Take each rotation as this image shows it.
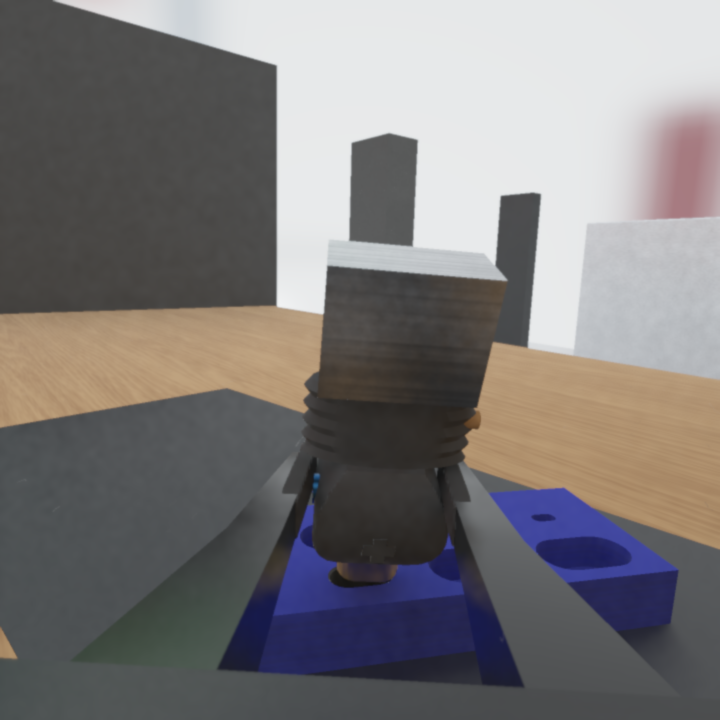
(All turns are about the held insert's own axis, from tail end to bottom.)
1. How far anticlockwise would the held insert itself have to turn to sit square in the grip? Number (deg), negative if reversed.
-5
